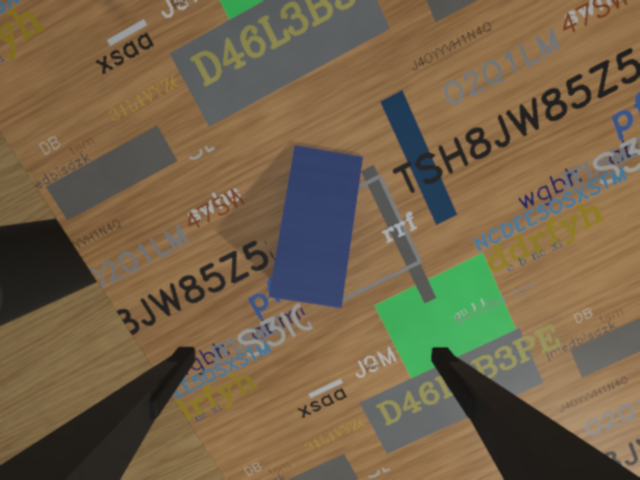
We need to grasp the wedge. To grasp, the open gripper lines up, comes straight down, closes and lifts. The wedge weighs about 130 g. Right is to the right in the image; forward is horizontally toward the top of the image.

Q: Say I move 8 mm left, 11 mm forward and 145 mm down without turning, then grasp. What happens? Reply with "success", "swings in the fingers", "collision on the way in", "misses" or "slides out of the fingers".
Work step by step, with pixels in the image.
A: Open fingertips: (245, 256) and (364, 256)
Their height above the table: 9 mm
Way in: clear.
The fingers overlap it by 23 mm from their tips.
Width at the pads: 58 mm
Once gripped, the pads press on it about 10° from head-on.
Weight: about 130 g
Center of mass: (314, 243), 12 mm horizontally from the middle of where it's gripped
The pads can hold that.
Answer: success

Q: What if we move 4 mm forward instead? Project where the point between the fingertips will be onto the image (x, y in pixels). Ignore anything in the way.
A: (313, 346)

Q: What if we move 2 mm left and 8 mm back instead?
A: (309, 372)

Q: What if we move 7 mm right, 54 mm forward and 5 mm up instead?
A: (332, 228)
